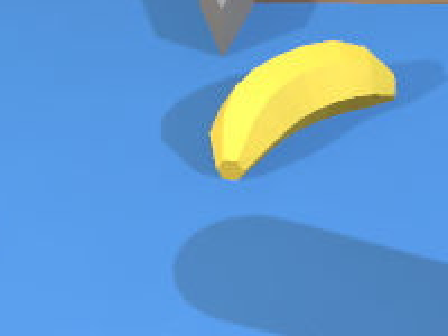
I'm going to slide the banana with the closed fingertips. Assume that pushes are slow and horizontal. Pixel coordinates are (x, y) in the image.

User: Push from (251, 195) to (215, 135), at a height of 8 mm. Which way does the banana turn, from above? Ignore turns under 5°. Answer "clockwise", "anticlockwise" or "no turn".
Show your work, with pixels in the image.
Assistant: In the image, it goes mostly up.
The center of mass is at (295, 97). Projected to the push's height, it's at (295, 108).
The push's line passes left of the center of mass.
Pushing up, left of the center of mass, turns it clockwise.
Answer: clockwise
